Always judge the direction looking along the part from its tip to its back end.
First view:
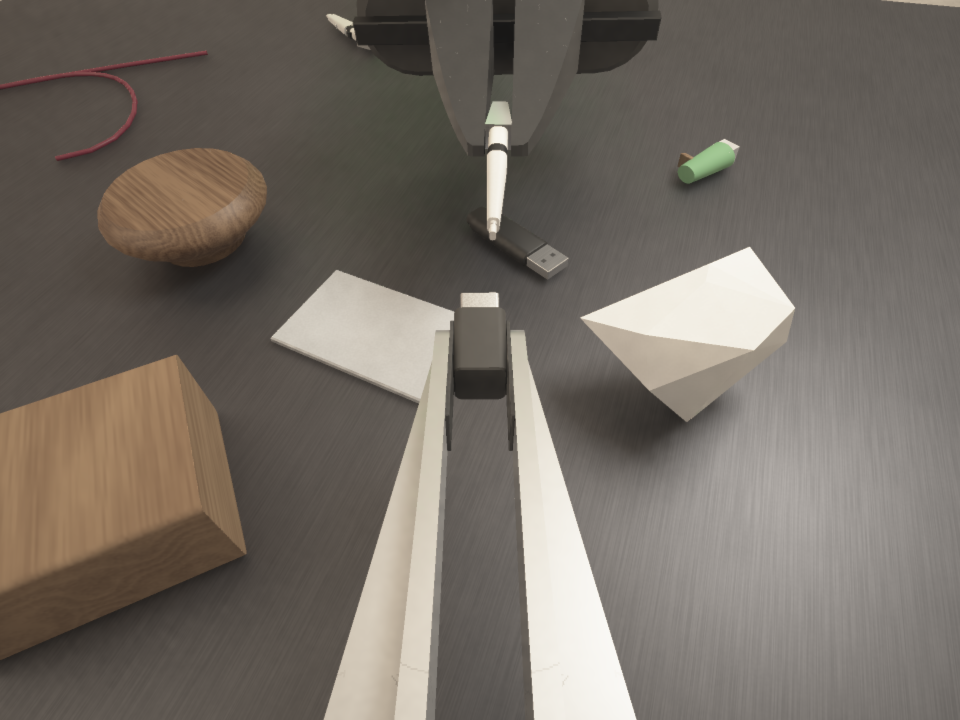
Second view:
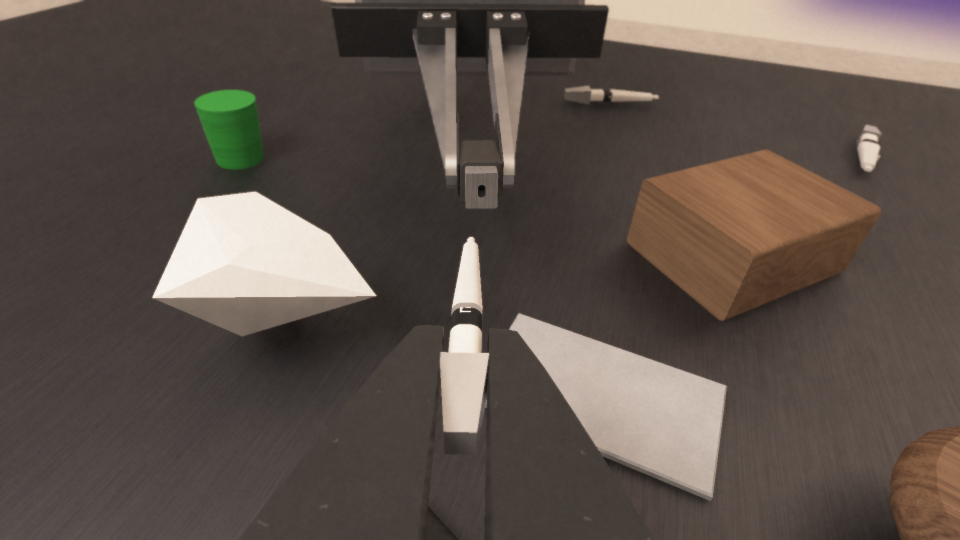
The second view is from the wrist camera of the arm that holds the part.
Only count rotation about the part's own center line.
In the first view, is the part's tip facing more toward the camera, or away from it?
toward
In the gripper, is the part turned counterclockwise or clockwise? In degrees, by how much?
clockwise, 2 degrees
